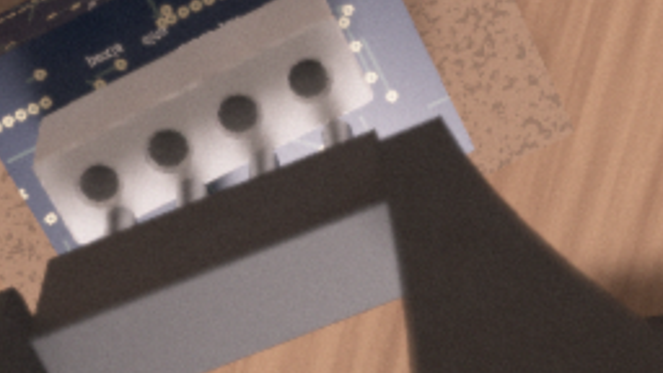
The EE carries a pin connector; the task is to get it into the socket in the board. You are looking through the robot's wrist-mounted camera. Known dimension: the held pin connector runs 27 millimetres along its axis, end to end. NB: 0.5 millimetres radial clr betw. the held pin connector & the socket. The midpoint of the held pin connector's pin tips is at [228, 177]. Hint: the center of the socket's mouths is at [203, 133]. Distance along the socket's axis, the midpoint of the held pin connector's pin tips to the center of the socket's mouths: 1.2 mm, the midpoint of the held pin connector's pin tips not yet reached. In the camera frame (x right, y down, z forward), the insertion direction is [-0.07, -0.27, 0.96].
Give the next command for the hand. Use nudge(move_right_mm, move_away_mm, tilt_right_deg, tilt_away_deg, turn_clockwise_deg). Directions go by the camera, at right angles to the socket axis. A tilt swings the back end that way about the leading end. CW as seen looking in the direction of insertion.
nudge(-1.8, -4.8, 4, -1, -3)
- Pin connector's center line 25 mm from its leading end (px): [229, 303]
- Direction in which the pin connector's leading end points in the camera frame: [0.00, -0.31, 0.95]
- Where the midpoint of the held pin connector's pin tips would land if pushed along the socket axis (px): [227, 173]
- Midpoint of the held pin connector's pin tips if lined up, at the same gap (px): [204, 137]
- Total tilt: 4 deg
